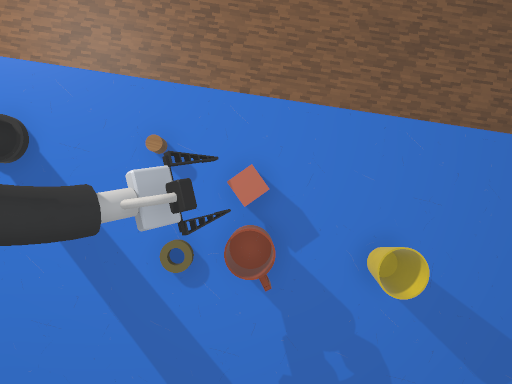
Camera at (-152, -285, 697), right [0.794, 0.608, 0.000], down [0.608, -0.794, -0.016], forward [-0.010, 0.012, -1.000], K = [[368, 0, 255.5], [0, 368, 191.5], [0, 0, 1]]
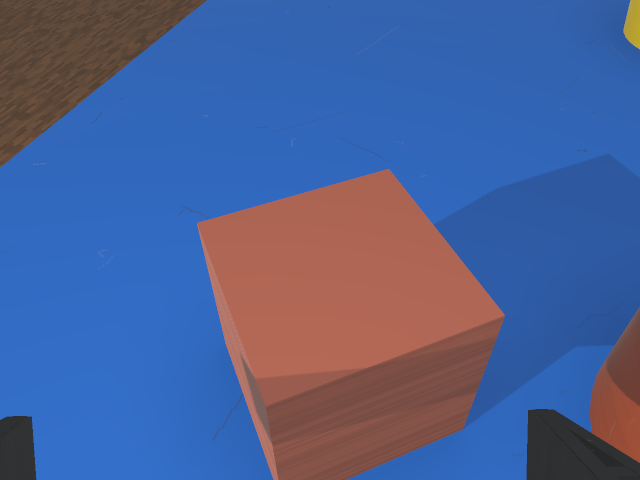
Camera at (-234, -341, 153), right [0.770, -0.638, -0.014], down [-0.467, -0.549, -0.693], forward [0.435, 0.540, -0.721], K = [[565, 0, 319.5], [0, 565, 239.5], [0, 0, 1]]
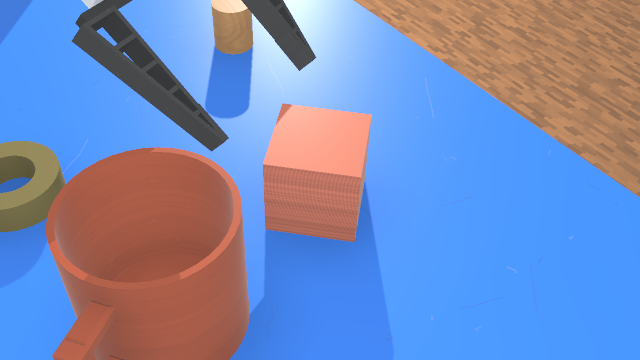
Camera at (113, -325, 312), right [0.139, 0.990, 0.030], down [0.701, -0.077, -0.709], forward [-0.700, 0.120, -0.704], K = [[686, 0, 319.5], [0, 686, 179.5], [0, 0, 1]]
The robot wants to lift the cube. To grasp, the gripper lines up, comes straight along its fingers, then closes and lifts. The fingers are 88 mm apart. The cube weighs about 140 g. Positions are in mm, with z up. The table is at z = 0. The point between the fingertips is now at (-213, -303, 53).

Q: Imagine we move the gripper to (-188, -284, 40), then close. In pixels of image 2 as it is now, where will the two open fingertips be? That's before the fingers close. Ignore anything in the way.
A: (134, 349) and (511, 344)

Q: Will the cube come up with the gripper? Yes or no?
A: Yes
